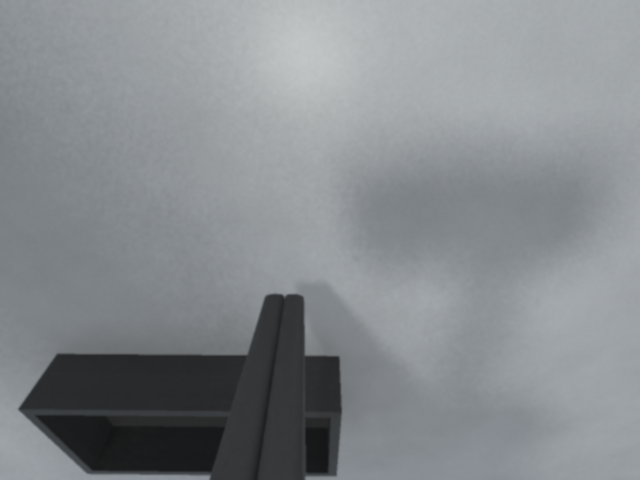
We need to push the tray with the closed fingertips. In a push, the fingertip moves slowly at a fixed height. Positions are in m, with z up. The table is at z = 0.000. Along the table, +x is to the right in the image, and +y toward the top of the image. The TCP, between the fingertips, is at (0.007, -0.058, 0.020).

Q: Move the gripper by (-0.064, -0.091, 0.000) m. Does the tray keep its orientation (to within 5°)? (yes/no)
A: no
